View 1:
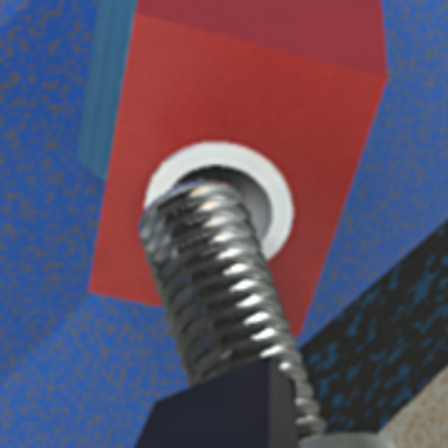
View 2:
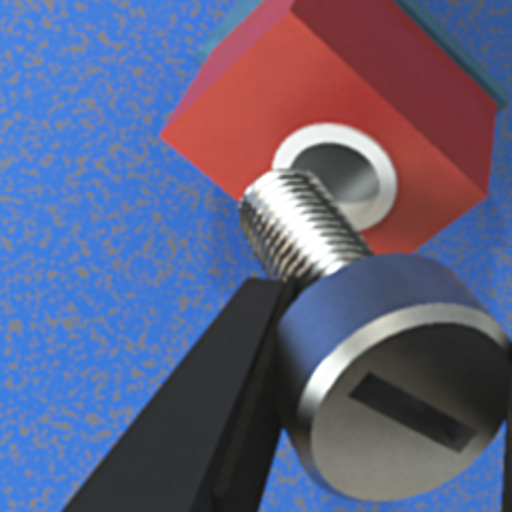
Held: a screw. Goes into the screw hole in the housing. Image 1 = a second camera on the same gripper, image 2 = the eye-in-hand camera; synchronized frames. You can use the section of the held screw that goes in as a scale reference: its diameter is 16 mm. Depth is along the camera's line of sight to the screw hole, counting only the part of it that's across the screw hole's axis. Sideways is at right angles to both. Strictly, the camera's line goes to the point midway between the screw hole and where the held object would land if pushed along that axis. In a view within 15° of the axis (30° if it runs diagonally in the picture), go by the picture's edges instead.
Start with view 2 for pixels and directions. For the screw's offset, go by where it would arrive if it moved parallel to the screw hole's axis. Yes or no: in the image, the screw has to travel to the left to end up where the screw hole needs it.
No

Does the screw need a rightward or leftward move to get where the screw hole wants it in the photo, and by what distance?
Rightward, 7 mm

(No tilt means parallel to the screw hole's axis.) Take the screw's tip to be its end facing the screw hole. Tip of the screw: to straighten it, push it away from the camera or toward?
Toward

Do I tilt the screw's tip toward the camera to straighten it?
Yes.

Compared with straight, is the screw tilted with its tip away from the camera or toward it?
It's tilted with its tip away from the camera.

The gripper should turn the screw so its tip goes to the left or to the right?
So the tip goes to the right.

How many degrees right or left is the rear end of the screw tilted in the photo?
25.4° right.

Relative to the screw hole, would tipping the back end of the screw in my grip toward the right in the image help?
No
